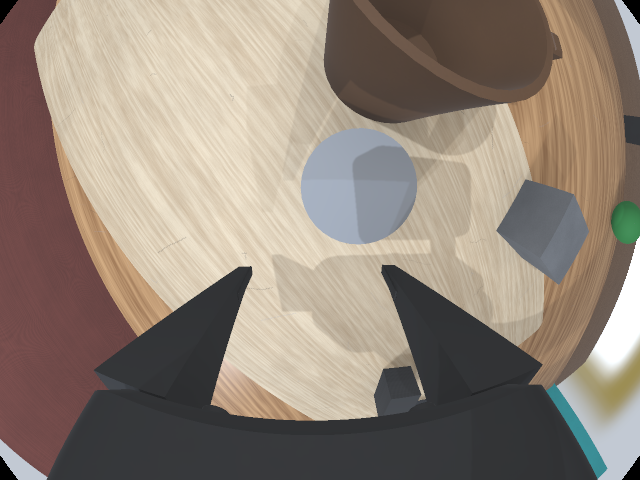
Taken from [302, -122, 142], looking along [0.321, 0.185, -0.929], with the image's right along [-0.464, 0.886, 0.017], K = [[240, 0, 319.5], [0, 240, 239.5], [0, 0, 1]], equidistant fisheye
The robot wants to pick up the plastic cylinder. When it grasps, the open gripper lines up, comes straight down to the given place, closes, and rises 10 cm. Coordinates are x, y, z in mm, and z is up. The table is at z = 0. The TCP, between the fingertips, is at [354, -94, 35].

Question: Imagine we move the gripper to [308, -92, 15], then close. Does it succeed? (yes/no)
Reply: yes

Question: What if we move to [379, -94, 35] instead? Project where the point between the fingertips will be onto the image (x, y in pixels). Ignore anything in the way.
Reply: [296, 303]

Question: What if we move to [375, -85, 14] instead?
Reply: [315, 284]

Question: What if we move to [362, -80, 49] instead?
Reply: [335, 307]
